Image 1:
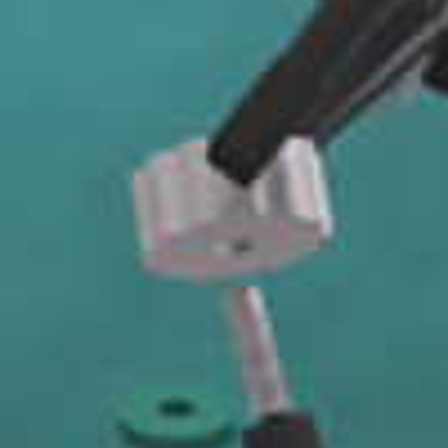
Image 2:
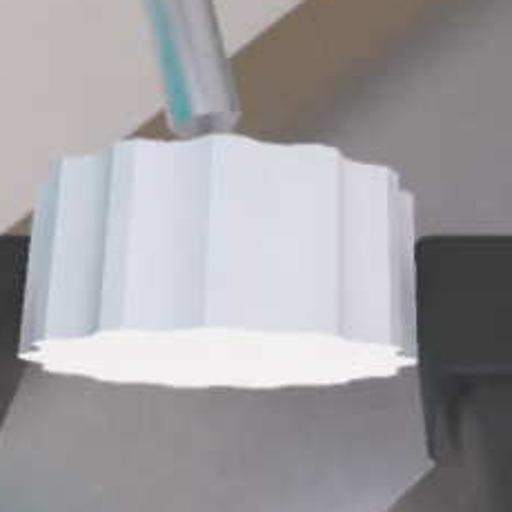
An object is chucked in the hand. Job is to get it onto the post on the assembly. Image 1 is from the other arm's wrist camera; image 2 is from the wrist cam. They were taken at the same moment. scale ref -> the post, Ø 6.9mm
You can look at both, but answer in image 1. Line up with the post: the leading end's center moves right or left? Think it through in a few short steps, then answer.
Leading end at (236, 247), post at (236, 284)
Gap along the axis ≈ 6.4 mm
Pushed straight on, it lands at (246, 282)
Its miss has a component of 9.5 px right
Scale that way ≈ 5.64 px/mm
Offset = 9.5 / 5.64 = 1.7 mm
Answer: left
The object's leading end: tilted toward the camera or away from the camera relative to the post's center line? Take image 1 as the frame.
toward
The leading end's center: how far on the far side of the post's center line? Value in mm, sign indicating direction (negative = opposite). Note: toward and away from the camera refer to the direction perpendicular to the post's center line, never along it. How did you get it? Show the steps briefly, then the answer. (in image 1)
Image 1: leading end at (236, 247), post at (236, 284)
Image 2: leading end at (227, 199), post at (208, 137)
Let g be the gap along the axis, d the offset away from image 1's camera, and s the offset to the right in image 1
s ≈ 1.7 mm
In image 1 it looks 6.4 mm out along the axis: 1.0 g - 0.02 d = 6.4
In image 2 it looks 0.4 mm across the axis (right is positive): -0.99 d + 0.13 s = 0.4
Solving: g = 6.4 mm, d = -0.2 mm
Answer: -0.2
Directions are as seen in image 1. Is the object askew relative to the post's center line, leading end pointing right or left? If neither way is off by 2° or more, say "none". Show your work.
Leading end at (236, 247)
10 mm back along its center line: (227, 195)
If it were straight, that would be at (221, 193)
The difference has a component of 5.9 px right
At about 5.62 px/mm, that's 5.9 / 5.62 = 1.0 mm
Its tail end leans asin(1.0 / 10) = 6° that way, so its leading end points left
Answer: left
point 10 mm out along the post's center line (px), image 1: (221, 230)
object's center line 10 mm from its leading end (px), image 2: (223, 307)
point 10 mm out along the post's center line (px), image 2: (233, 240)
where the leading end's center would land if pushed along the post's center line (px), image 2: (212, 133)
